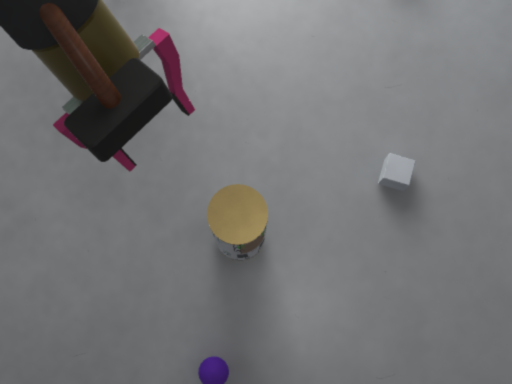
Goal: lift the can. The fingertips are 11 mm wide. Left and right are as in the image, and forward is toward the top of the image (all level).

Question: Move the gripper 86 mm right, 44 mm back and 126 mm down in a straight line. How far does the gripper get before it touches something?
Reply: About 112 mm
